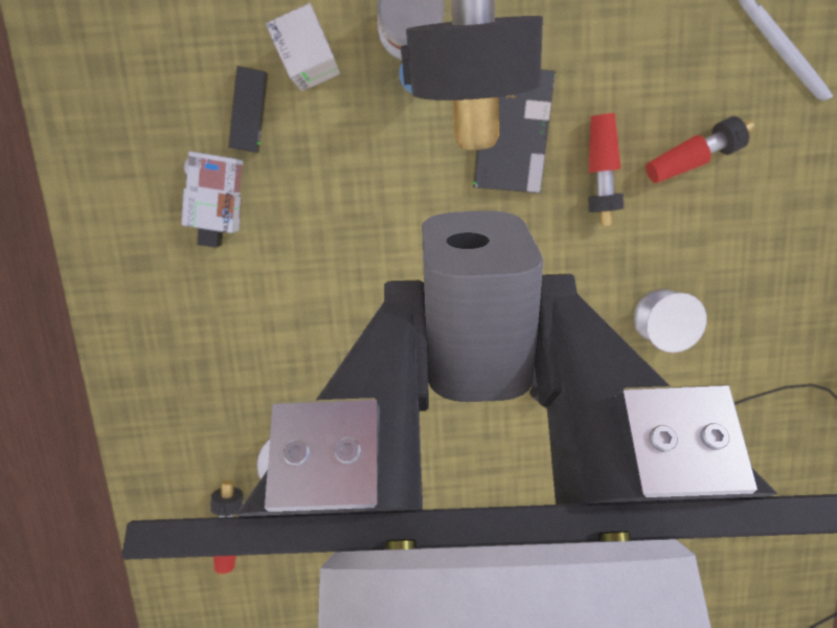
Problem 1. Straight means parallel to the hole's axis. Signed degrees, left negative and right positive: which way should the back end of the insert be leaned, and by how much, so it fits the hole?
+3°
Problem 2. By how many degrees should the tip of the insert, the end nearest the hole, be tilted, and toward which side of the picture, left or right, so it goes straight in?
3° to the left
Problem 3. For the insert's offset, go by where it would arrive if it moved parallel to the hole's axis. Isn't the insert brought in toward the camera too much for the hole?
Yes
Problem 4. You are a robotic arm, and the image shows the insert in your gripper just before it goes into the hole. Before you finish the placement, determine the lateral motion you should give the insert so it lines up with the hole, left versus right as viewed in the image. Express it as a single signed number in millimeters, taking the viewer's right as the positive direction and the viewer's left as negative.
-1.5 mm
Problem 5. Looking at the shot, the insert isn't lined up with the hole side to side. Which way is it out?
Right
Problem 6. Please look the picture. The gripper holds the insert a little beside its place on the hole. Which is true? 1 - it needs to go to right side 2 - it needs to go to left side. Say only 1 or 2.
2
